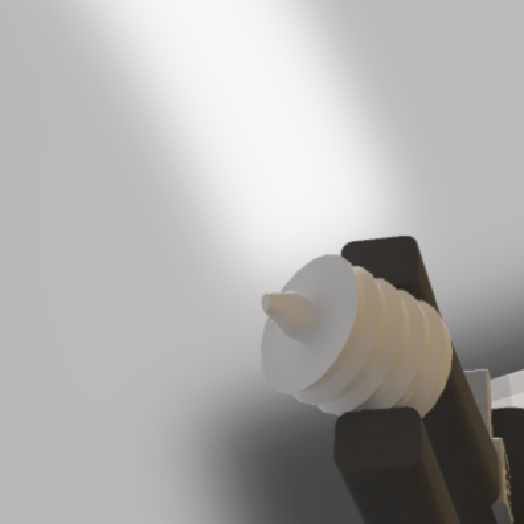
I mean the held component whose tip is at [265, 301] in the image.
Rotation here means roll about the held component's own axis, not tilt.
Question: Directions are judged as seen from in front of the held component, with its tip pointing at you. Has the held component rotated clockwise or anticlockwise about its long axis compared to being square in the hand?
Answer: Anticlockwise
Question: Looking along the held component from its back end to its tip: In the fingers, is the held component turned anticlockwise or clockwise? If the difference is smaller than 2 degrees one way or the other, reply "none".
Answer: Clockwise
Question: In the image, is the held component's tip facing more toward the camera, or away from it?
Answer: Toward
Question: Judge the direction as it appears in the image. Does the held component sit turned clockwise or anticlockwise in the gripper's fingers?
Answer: Anticlockwise
